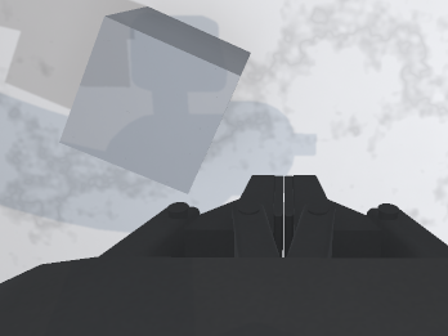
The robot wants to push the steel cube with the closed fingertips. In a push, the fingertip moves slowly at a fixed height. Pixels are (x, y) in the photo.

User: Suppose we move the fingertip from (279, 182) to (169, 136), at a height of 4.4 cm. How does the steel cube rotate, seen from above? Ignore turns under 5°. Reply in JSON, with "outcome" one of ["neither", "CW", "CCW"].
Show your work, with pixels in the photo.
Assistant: In the photo, it goes mostly left.
The center of mass is at (166, 92). Projected to the push's height, it's at (159, 98).
The push's line passes below the center of mass.
Pushing left, below the center of mass, turns it clockwise.
Answer: {"outcome": "CW"}
